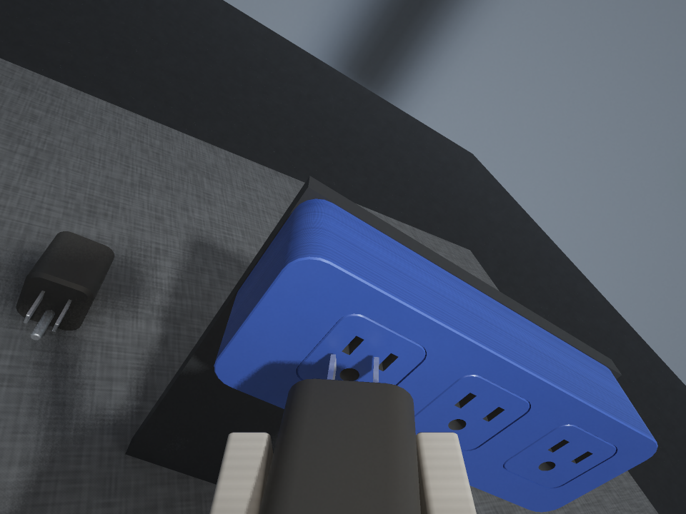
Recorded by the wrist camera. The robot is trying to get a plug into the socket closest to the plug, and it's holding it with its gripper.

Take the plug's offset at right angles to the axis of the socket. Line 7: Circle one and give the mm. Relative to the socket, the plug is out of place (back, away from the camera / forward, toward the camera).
Back, away from the camera, 2.6 mm

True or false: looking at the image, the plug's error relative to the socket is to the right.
False

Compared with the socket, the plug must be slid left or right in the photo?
Right

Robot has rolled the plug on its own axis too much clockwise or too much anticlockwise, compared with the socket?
anticlockwise

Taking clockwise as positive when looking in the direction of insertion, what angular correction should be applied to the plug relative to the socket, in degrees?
34°

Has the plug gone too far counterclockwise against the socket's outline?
Yes

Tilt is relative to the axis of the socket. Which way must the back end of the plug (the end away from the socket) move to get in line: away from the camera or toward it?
Away from the camera

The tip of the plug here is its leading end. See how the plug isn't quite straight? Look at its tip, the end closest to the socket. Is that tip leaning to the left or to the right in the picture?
Right
